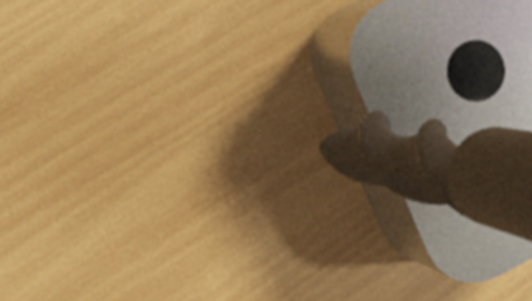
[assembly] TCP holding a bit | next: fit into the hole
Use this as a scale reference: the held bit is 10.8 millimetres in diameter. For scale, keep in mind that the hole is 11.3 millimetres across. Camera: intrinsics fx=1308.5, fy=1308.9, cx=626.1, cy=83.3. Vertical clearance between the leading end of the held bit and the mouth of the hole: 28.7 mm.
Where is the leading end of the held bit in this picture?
(353, 143)
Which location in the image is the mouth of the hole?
(476, 70)
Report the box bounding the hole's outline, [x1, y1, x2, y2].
[446, 39, 505, 102]
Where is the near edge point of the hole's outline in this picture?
(446, 67)
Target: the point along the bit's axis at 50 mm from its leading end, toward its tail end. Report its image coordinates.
(460, 168)
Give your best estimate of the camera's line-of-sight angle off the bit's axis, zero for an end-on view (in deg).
14.4°
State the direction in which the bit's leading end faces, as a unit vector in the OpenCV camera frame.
[-0.43, -0.02, 0.90]
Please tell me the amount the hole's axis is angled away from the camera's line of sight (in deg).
20.1°
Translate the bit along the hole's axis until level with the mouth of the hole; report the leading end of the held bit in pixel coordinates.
(309, 133)
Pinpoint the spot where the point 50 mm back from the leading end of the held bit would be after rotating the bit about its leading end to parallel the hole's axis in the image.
(466, 168)
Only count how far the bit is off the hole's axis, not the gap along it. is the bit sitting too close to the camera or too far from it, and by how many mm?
too close to the camera, 28.7 mm
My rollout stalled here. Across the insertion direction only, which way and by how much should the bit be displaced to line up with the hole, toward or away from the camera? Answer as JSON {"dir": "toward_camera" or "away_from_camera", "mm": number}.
{"dir": "away_from_camera", "mm": 28.7}
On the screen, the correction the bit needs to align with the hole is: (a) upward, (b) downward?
(a) upward
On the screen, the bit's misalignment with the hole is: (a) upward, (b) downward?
(b) downward
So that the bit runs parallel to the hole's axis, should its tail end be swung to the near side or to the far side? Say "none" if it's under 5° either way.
none
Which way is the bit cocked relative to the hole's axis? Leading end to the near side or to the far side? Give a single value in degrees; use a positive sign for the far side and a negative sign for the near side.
0.9
